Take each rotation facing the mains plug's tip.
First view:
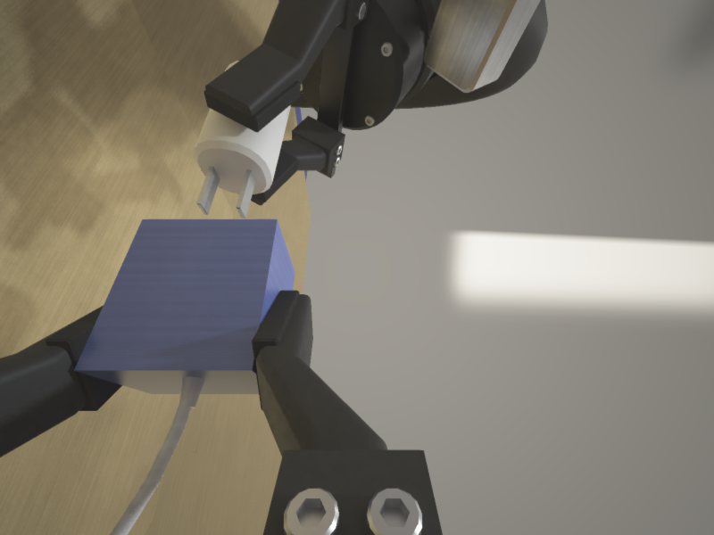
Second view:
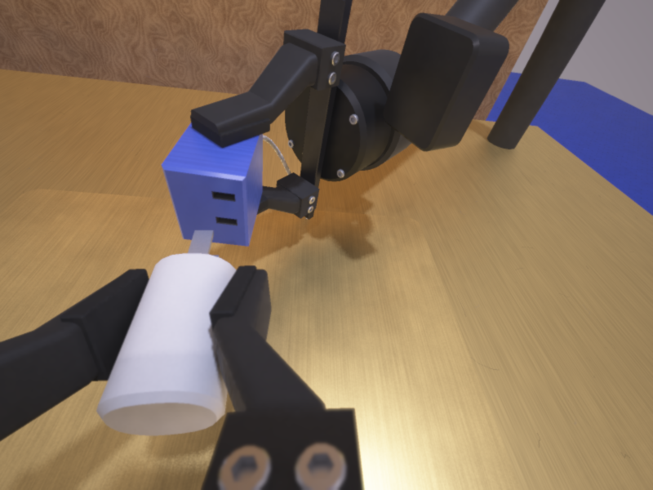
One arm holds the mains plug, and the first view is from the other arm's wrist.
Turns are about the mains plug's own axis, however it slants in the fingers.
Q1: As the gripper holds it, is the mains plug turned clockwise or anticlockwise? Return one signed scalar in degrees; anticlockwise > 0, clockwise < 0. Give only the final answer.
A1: +7
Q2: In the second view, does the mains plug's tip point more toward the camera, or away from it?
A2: Away
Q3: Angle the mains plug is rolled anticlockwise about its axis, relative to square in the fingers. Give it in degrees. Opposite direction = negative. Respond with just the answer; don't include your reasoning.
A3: +7
